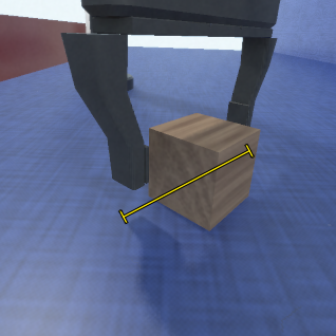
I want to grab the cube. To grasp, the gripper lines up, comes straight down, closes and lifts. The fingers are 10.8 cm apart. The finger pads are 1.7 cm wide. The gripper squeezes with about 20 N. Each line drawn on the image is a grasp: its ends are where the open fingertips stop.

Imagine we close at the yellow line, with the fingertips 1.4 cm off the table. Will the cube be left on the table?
No.
